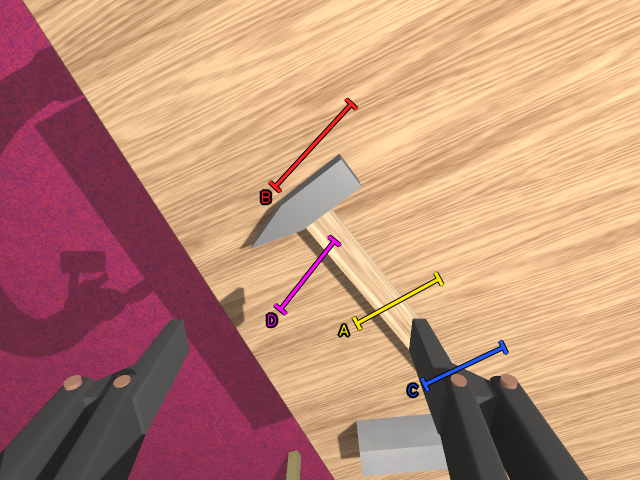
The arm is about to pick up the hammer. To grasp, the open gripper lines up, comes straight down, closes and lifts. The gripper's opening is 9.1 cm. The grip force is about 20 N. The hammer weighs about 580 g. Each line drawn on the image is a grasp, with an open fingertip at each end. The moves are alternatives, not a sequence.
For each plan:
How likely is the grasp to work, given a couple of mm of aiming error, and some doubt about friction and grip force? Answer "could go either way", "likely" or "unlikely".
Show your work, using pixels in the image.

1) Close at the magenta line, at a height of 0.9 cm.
Open fingertips: (280, 309) and (334, 240)
Way in: a finger hits the hammer at (341, 250).
Answer: unlikely

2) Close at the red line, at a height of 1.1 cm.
Open fingertips: (275, 186) and (351, 104)
Way in: clear.
Between the pads: nothing. They close 0.5 cm to the side of it.
Answer: unlikely
